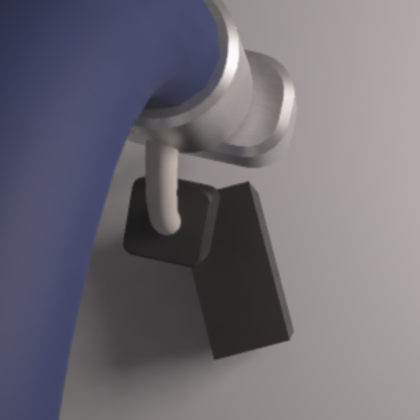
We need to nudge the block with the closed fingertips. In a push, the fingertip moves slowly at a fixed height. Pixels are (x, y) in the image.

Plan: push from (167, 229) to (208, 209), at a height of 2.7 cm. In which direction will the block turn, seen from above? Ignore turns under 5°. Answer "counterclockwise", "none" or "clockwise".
clockwise
